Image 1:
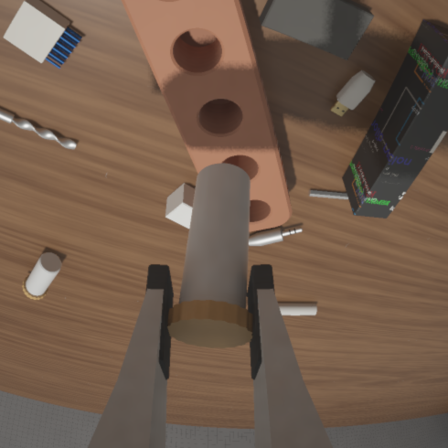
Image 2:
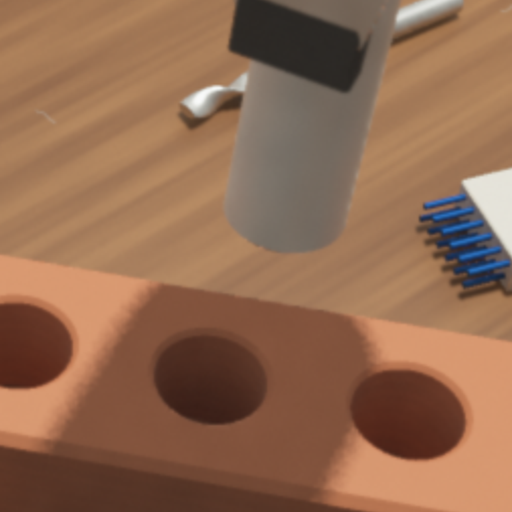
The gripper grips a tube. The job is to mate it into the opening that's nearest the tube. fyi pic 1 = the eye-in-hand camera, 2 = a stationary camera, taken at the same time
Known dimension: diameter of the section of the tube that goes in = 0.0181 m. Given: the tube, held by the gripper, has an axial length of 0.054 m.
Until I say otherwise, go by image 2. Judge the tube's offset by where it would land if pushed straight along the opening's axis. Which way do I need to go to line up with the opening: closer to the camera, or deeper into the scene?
Deeper into the scene.
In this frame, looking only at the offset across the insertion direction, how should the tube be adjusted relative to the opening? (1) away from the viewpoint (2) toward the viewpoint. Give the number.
1
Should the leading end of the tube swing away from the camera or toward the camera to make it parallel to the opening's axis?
away
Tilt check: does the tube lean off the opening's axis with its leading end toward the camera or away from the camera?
toward
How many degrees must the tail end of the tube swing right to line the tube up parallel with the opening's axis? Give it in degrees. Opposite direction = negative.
1
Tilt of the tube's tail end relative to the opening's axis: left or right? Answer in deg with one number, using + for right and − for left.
-1
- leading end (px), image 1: [223, 180]
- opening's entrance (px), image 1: [220, 118]
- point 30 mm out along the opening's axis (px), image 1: [222, 167]
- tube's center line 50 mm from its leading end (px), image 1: [210, 321]
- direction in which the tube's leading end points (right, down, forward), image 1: [0.09, -0.71, 0.70]
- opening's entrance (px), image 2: [211, 375]
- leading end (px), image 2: [283, 216]
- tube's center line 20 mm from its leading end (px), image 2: [306, 109]
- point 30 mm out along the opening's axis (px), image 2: [238, 255]
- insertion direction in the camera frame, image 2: [-0.02, 0.60, 0.80]
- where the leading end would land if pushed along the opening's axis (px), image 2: [241, 388]
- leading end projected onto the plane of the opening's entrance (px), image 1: [221, 107]
